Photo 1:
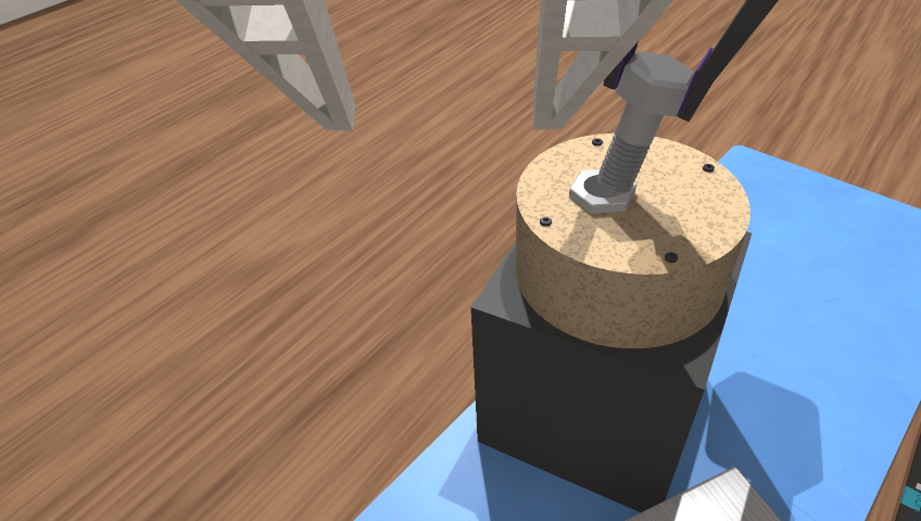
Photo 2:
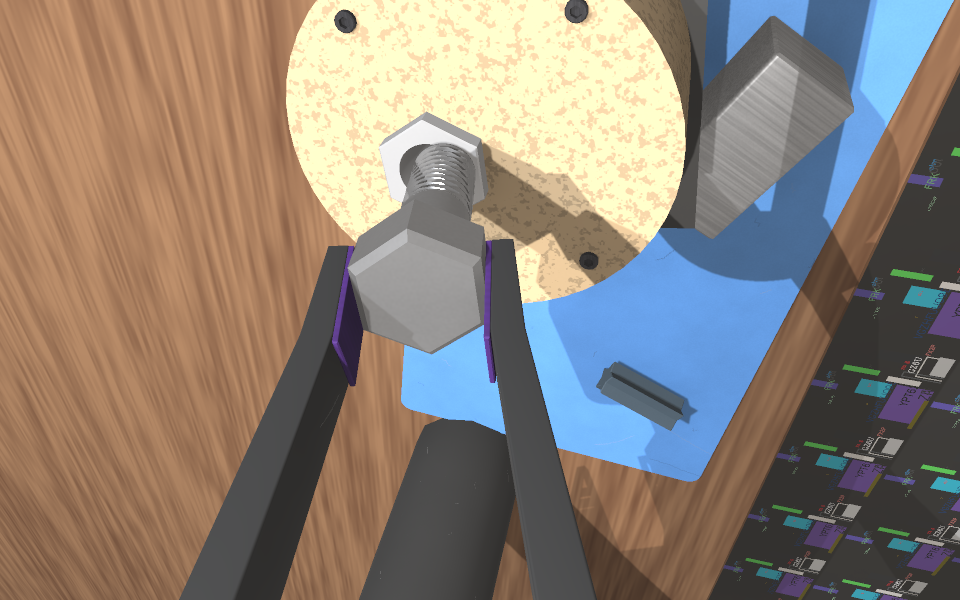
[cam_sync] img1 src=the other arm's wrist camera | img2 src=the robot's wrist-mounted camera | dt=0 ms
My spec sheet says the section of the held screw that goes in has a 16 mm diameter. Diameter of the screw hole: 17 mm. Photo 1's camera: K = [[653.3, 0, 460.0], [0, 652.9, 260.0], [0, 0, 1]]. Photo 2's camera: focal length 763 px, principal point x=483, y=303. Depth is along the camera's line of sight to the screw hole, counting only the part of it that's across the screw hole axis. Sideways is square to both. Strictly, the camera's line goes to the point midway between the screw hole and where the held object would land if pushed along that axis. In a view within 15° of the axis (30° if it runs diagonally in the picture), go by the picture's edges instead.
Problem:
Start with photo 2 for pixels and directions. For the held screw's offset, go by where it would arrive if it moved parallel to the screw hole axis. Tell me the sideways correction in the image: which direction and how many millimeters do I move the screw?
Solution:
Left, 3 mm
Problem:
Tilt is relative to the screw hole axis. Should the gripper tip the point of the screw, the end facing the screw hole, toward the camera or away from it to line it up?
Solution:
Toward the camera
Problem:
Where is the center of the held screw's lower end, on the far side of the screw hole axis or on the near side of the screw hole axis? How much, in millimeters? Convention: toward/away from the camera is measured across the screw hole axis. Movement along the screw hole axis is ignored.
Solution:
Near side, 4 mm
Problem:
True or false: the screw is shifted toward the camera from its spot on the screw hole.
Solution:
True
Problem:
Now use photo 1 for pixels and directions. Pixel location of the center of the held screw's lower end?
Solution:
x=614, y=183
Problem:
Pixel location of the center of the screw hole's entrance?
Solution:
x=603, y=185
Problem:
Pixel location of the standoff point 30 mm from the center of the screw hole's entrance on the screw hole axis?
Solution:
x=610, y=126
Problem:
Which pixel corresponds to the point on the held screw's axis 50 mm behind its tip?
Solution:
x=657, y=80
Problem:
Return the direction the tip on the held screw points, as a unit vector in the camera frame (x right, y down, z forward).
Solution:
[-0.17, 0.71, 0.69]
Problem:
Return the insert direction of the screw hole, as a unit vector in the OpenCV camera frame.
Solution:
[0.04, 0.73, 0.69]
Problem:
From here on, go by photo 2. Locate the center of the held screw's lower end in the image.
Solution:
x=444, y=171
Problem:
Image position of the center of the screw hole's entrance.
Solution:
x=431, y=174
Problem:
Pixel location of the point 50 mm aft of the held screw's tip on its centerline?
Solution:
x=422, y=283
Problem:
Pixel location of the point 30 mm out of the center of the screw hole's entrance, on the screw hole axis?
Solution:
x=394, y=244
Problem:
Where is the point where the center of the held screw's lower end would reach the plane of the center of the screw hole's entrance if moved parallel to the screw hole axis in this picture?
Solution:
x=446, y=168
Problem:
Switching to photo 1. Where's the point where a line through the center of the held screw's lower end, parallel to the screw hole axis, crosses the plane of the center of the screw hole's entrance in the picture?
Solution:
x=613, y=186
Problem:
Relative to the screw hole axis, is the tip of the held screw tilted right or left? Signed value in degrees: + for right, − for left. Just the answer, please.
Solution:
-12
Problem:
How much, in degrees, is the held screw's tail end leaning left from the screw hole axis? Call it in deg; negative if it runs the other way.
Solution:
-12
